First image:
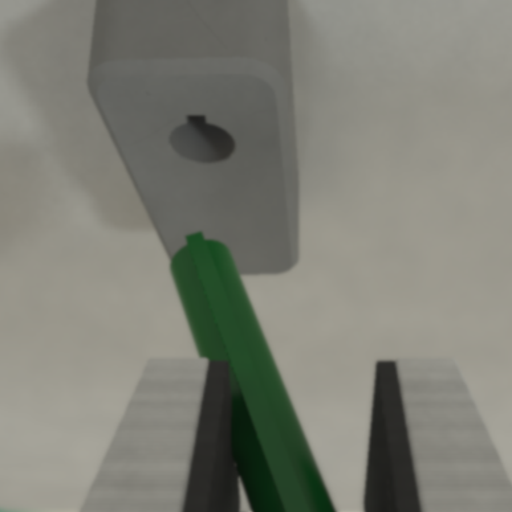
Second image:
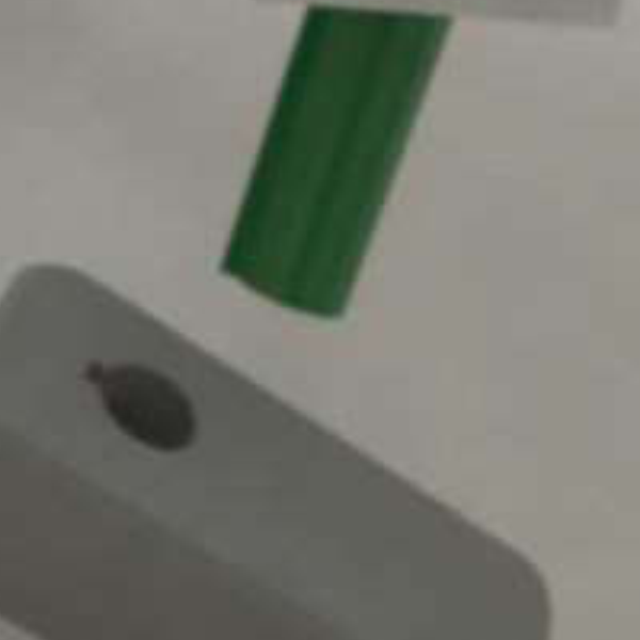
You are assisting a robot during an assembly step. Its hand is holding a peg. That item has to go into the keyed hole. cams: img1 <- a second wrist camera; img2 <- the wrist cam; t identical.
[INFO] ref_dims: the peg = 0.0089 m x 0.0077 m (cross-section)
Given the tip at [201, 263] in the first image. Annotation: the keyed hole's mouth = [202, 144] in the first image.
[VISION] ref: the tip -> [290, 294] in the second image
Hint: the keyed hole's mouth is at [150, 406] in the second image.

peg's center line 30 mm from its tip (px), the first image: [281, 478]
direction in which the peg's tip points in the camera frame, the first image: [-0.34, -0.80, 0.50]
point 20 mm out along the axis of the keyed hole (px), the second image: [295, 209]
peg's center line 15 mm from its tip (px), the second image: [369, 74]
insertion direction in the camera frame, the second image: [-0.55, 0.54, 0.63]
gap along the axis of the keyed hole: 1.45 cm
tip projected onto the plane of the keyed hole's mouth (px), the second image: [186, 429]
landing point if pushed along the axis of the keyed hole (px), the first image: [205, 159]
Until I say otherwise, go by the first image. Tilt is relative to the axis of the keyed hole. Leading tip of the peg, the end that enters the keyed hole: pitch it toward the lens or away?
Toward the lens
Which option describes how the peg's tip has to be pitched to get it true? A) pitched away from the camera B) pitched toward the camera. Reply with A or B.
B
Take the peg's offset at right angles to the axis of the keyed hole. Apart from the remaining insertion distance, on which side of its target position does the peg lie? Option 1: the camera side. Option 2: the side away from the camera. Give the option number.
2
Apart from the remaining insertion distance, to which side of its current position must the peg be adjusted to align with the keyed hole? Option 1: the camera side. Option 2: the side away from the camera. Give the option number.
1
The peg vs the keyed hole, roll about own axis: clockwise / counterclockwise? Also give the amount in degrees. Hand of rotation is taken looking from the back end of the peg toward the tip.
clockwise, 2°
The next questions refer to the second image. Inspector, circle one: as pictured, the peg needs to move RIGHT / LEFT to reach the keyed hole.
Left
